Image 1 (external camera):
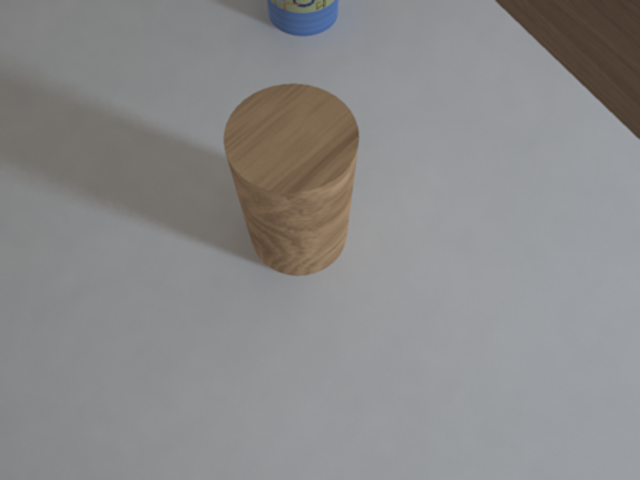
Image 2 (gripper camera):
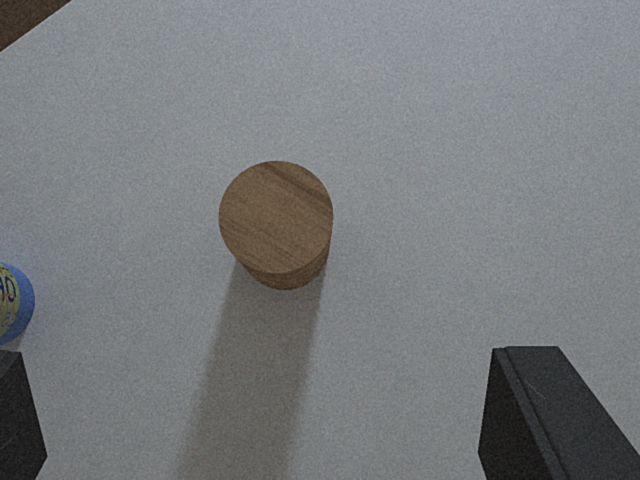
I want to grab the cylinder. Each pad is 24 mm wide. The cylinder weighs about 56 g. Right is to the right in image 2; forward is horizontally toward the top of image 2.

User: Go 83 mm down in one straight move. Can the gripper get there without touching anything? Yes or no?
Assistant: Yes
